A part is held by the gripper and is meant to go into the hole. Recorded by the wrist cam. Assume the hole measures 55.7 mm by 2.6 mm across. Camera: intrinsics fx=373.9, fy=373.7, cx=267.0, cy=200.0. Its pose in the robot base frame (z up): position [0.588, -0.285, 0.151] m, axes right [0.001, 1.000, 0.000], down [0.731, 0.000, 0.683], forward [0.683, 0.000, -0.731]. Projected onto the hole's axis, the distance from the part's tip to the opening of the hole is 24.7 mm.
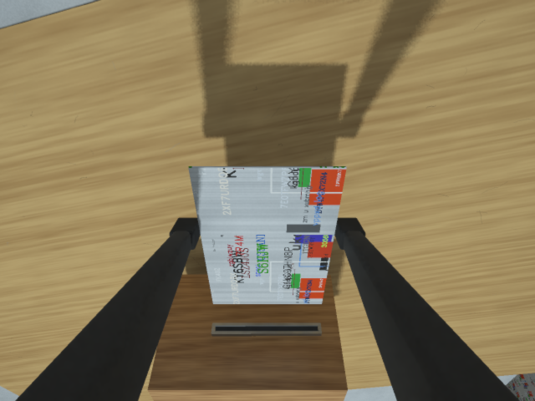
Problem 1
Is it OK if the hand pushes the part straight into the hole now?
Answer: Yes. It's lined up and straight, so push it straight in.
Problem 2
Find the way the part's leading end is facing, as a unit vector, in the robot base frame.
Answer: [1.00, 0.00, 0.00]
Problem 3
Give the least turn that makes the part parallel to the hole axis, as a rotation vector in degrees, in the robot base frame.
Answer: [0, 0, 0]
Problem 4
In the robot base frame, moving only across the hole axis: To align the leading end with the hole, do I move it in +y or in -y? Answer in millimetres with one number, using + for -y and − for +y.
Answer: 0.5
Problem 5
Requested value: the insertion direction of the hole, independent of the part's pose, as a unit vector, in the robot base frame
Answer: [1.00, 0.00, 0.00]
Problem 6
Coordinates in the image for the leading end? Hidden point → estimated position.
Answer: (267, 303)
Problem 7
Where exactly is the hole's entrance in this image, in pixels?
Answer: (266, 328)
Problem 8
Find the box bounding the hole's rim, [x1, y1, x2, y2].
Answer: [214, 326, 318, 330]
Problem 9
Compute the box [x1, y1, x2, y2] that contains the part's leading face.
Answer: [215, 302, 319, 304]
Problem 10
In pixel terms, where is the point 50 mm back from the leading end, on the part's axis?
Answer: (267, 236)
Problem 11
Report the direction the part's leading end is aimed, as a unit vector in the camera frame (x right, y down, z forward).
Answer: [0.00, 0.73, 0.68]
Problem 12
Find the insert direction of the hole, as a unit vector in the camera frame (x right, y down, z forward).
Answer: [0.00, 0.73, 0.68]
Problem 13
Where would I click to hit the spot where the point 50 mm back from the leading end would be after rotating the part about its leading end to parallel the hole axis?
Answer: (267, 236)
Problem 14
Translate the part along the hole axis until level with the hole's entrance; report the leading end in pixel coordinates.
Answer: (267, 328)
